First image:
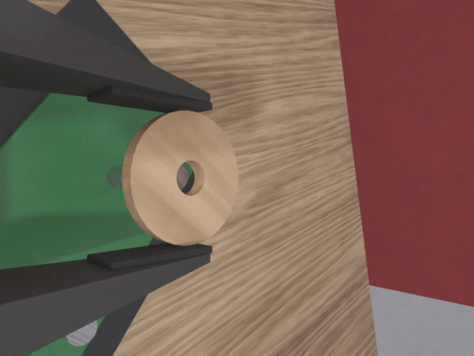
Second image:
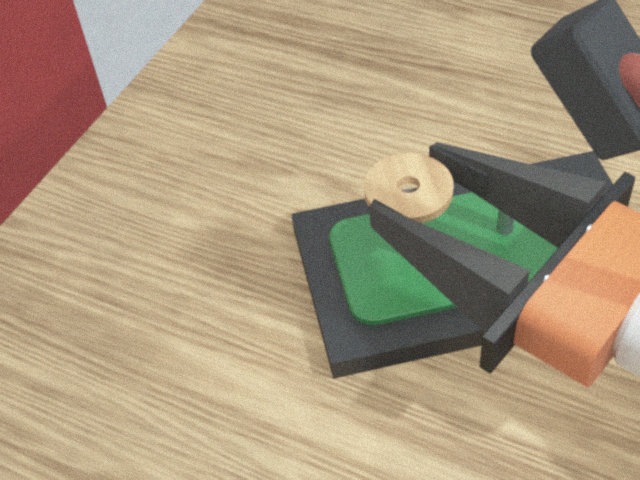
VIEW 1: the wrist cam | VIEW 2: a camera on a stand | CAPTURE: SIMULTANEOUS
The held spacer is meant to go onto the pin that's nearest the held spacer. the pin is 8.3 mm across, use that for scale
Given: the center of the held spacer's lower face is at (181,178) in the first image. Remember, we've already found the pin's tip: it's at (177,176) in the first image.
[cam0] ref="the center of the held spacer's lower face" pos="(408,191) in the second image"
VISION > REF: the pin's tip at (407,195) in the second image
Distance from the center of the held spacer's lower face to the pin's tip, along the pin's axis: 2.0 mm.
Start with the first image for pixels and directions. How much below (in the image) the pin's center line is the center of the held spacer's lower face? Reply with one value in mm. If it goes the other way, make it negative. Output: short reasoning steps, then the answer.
Leading end at (181,178), pin at (177,176)
Gap along the axis ≈ 2.0 mm
Pushed straight on, it lands at (177,178)
Its miss has a component of 1.1 px toward the bottom of the picture
Scale that way ≈ 3.11 px/mm
Offset = 1.1 / 3.11 = 0.4 mm
Final answer: 0.4
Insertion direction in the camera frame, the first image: [-0.71, 0.00, 0.71]
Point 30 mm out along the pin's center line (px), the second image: (407,149)
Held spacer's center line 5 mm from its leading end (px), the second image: (408,184)
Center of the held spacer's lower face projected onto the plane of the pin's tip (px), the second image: (408,194)
